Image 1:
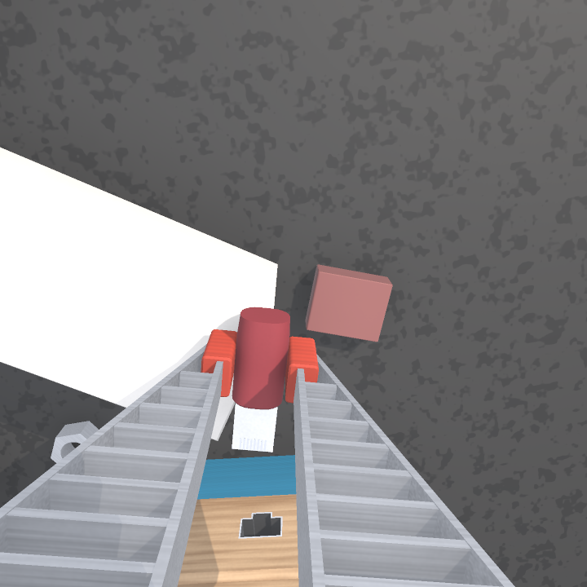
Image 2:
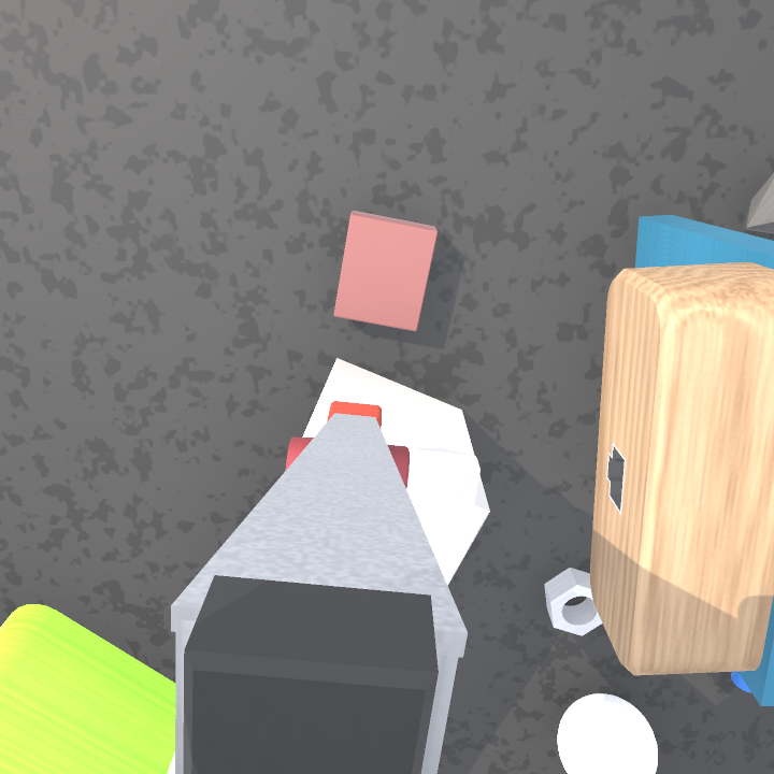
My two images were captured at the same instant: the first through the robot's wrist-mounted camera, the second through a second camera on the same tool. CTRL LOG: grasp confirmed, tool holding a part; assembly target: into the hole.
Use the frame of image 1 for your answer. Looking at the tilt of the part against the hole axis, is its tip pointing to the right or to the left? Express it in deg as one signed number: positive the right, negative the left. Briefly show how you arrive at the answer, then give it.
Tip at (252, 444)
30 mm back along its center line: (262, 349)
If it were straight, that would be at (243, 349)
The difference has a component of 18.0 px to the right
At about 3.7 px/mm, that's 18.0 / 3.7 = 4.9 mm
Its rear end leans asin(4.9 / 30) = 9° that way, so its tip points to the left
Answer: -9
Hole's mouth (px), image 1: (261, 527)
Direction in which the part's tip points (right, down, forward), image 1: [-0.11, 0.94, 0.31]
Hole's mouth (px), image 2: (616, 478)
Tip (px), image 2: (474, 486)
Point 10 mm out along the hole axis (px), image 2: (570, 480)
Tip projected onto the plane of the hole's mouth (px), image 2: (618, 479)
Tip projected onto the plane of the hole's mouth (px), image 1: (260, 529)
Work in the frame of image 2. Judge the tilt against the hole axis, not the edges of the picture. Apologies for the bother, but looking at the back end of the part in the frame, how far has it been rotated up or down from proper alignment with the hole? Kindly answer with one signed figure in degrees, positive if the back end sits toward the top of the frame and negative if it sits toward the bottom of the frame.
+8°
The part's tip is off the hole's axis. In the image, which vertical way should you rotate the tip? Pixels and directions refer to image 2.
Up
